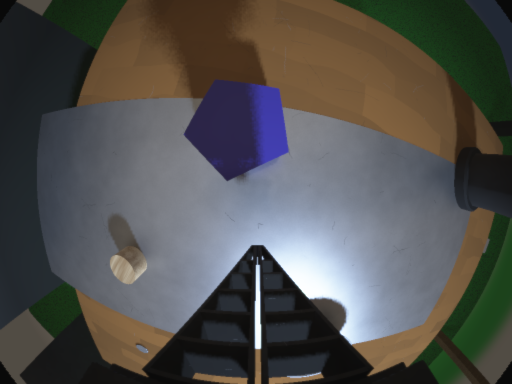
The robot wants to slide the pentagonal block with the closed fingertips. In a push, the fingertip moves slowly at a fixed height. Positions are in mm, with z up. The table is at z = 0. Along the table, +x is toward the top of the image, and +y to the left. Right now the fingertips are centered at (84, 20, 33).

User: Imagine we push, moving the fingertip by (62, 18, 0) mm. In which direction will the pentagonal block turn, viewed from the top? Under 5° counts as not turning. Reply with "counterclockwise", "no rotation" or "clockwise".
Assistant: clockwise

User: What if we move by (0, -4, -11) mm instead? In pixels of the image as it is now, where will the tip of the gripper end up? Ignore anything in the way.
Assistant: (262, 243)

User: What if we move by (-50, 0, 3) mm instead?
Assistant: (257, 305)

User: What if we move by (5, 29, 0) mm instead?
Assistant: (215, 241)

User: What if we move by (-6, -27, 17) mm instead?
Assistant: (300, 267)

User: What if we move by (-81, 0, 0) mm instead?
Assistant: (257, 328)

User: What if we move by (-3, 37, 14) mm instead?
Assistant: (199, 260)
